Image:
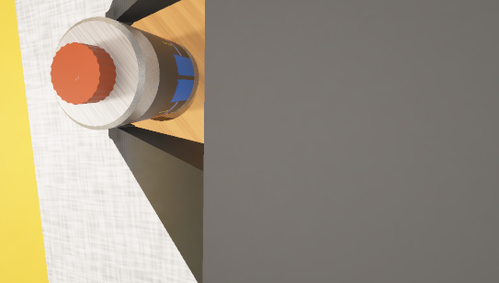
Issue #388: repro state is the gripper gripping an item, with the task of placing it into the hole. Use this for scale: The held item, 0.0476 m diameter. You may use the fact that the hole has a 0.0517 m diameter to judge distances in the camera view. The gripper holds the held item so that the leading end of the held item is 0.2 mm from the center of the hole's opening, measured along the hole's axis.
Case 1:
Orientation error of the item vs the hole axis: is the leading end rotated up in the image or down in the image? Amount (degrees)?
0 deg
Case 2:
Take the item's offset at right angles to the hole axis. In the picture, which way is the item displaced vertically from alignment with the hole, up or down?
Up
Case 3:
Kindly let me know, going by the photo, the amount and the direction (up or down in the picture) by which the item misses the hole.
Up, 3 mm
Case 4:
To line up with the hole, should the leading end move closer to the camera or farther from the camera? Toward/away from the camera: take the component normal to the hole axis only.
farther
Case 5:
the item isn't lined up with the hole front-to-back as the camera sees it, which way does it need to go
back, away from the camera
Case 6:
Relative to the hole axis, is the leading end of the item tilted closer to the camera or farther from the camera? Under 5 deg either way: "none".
none
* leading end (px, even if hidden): (164, 78)
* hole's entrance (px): (160, 82)
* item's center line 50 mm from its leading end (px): (129, 76)
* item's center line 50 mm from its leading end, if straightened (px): (129, 76)
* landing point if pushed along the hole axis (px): (164, 78)
